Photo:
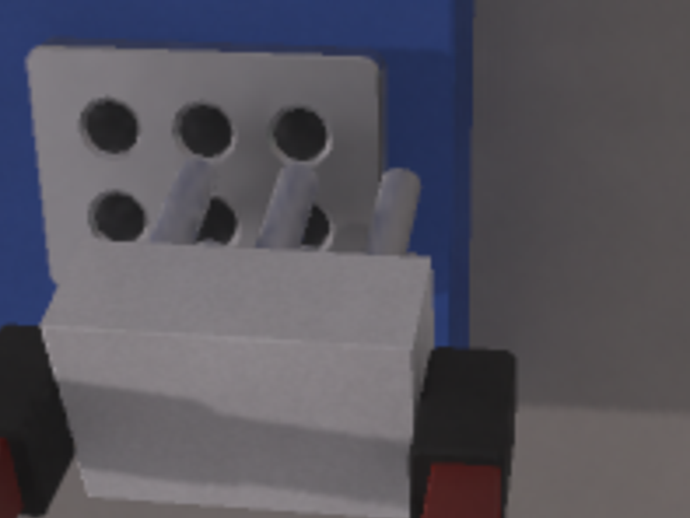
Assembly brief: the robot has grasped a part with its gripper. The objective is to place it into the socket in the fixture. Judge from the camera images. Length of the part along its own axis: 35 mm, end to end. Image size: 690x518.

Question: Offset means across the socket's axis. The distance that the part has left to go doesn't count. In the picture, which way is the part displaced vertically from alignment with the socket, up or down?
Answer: Down

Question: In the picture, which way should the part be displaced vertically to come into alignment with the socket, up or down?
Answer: Up

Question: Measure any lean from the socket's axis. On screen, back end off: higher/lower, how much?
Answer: Lower, 18°

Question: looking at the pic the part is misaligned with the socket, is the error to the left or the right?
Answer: to the right
